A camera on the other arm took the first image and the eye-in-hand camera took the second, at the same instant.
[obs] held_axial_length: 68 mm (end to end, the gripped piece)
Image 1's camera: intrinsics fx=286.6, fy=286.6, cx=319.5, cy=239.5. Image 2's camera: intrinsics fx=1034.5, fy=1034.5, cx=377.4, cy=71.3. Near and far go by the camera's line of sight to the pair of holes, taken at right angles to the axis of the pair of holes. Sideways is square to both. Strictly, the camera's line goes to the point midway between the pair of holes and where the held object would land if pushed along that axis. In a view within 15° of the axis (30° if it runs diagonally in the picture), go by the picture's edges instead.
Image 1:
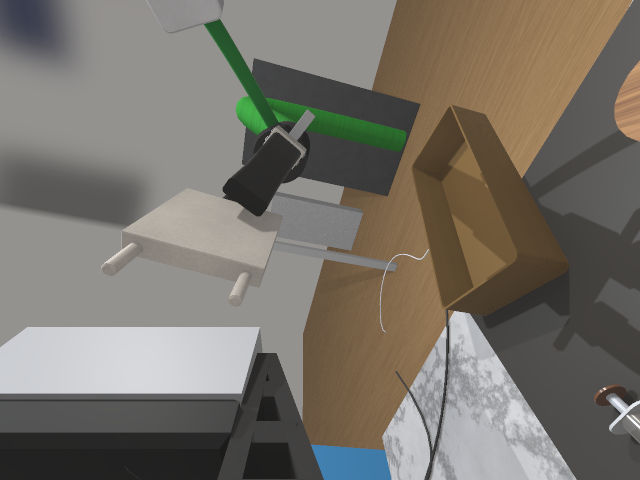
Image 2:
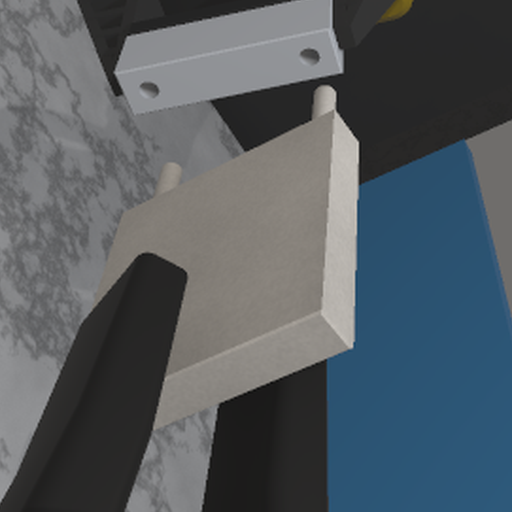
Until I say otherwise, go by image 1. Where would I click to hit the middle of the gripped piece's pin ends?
(172,286)
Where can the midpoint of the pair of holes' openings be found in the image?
(151,347)
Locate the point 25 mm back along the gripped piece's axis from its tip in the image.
(203,248)
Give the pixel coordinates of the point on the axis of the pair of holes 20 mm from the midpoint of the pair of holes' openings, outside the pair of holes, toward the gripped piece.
(188,295)
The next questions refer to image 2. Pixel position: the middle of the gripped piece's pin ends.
(247,132)
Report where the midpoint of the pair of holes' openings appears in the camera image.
(228,73)
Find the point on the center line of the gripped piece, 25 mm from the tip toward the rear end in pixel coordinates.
(232,209)
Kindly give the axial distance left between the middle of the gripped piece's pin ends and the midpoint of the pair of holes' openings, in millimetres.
24.3 mm
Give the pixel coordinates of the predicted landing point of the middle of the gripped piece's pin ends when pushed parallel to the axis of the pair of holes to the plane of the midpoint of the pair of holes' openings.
(256,67)
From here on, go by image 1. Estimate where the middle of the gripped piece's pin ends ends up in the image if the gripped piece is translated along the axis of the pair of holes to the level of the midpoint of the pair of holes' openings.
(122,347)
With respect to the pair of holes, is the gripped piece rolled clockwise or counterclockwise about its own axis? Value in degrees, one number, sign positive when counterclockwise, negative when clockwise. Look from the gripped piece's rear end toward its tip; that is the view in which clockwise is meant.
+17
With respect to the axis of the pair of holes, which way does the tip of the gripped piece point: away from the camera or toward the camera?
away
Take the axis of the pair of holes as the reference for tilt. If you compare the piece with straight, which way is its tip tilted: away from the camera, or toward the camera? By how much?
Away from the camera, 2 degrees
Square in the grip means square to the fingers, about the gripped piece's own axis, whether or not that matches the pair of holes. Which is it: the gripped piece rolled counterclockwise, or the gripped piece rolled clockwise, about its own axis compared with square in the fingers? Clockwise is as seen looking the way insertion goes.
clockwise
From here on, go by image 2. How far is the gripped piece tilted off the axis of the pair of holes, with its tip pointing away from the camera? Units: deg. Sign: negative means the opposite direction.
+1
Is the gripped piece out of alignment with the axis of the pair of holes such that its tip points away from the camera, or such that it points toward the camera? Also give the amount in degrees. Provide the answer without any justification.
away, 1°
